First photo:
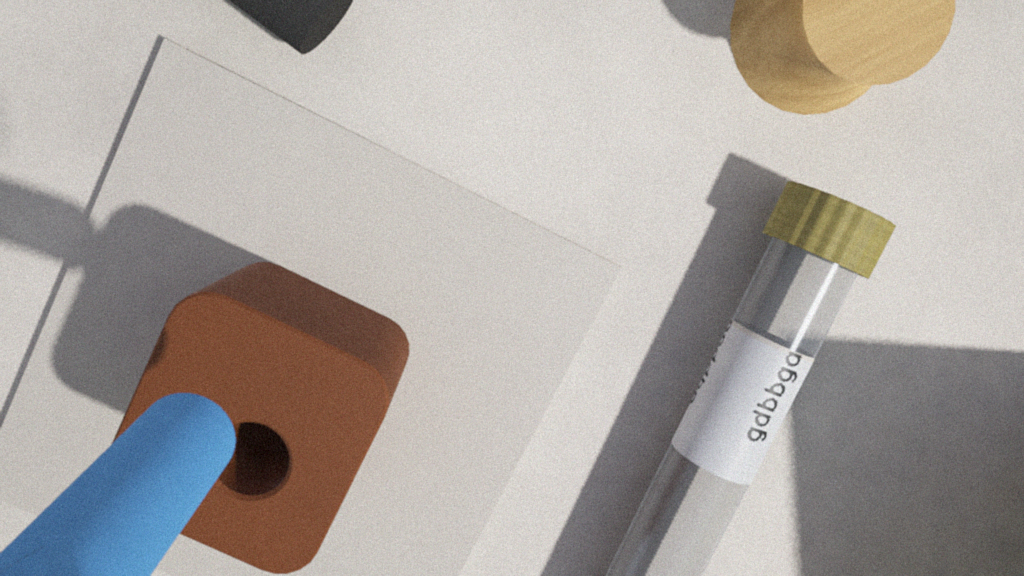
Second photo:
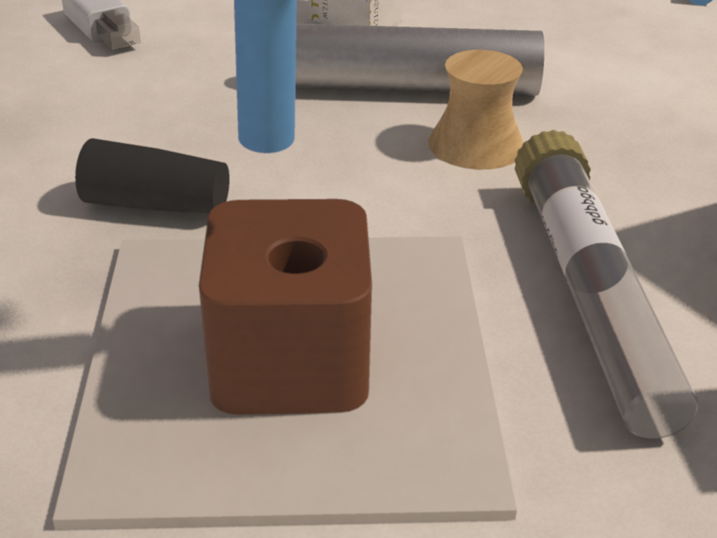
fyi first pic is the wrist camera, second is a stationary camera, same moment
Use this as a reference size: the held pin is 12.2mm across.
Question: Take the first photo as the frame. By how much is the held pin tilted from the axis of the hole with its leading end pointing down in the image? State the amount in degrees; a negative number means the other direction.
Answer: -5

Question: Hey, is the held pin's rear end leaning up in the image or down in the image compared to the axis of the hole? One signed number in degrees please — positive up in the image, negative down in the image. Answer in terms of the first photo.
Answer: -5
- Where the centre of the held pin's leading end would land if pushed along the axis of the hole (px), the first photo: [242, 384]
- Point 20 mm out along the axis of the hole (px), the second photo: [294, 178]
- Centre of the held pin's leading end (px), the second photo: [266, 137]
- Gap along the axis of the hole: 23.6 mm
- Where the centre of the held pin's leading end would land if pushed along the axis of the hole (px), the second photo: [270, 226]
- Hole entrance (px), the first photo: [249, 460]
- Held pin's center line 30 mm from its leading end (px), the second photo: [265, 10]
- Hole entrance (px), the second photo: [296, 254]
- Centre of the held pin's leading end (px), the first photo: [188, 436]
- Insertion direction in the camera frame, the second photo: [-0.01, 0.80, 0.60]
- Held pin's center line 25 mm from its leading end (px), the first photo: [99, 542]
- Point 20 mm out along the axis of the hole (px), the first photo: [206, 515]
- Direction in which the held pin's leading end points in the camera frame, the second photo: [-0.05, 0.75, 0.66]

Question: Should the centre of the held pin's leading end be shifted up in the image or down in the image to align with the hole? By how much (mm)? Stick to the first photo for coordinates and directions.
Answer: Down, 12.6 mm

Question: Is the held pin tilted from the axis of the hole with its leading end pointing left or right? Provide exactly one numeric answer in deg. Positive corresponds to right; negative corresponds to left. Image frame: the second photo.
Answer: -2

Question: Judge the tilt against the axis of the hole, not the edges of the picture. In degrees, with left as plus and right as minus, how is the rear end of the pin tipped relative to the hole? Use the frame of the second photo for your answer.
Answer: -2°
